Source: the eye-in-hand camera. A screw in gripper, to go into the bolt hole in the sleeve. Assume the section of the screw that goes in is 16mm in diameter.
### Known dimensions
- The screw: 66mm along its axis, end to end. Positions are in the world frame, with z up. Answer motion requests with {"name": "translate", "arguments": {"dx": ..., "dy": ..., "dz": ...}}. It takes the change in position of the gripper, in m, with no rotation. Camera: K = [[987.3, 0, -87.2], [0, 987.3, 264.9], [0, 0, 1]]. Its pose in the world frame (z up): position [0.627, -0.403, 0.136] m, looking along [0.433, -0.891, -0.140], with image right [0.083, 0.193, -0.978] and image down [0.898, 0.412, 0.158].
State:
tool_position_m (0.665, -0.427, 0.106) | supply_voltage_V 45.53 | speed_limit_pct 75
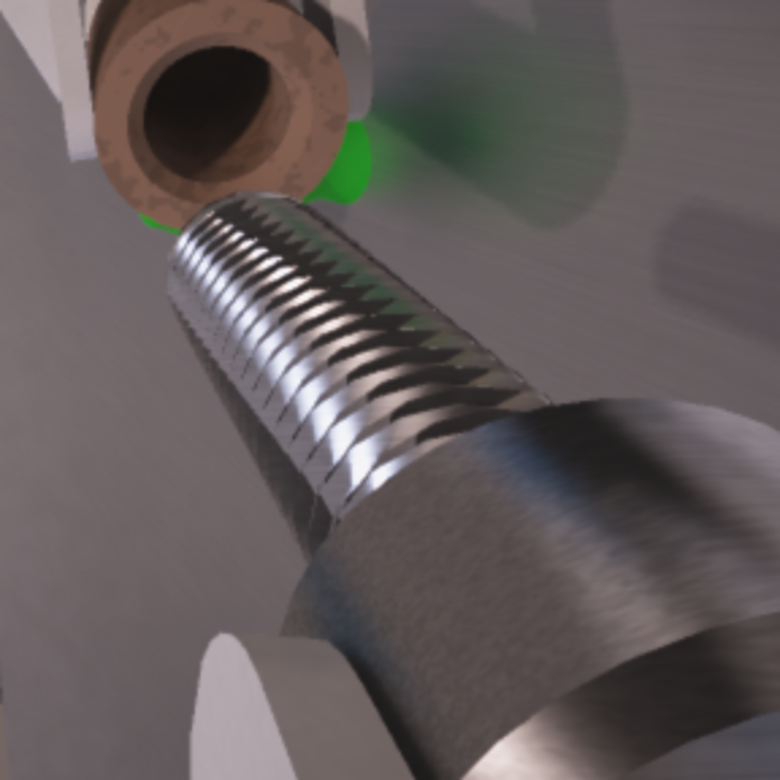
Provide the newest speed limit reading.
75%
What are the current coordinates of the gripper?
(0.665, -0.427, 0.106)
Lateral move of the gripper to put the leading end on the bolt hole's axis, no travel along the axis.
{"name": "translate", "arguments": {"dx": -0.005, "dy": 0.000, "dz": -0.001}}
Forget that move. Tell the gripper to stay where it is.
{"name": "translate", "arguments": {"dx": 0.000, "dy": 0.000, "dz": 0.000}}
